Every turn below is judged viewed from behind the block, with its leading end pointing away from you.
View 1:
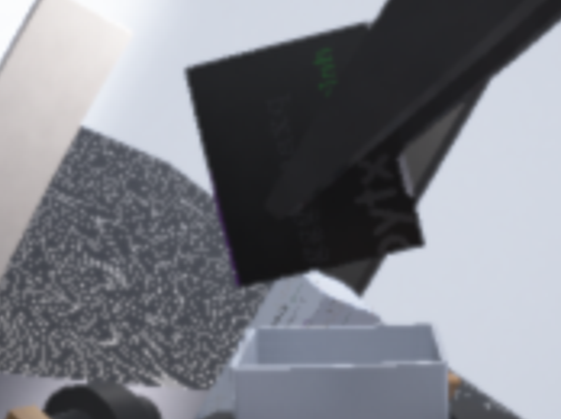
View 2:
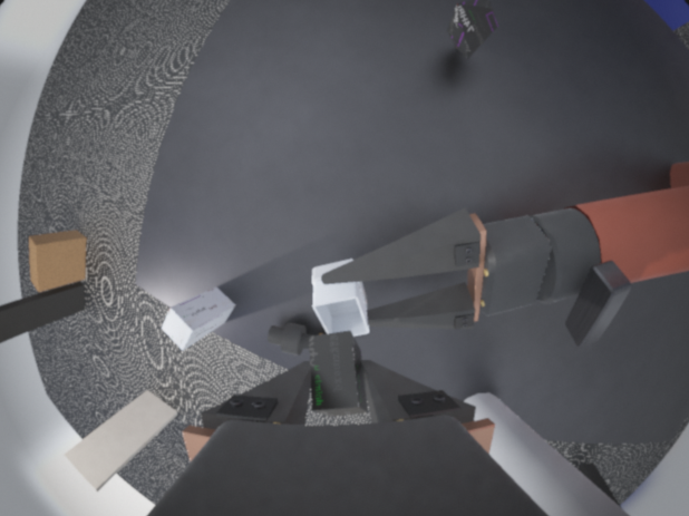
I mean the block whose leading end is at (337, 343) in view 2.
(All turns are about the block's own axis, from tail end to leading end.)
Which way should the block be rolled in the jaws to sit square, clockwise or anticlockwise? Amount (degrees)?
13° clockwise
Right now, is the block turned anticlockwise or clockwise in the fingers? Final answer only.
anticlockwise
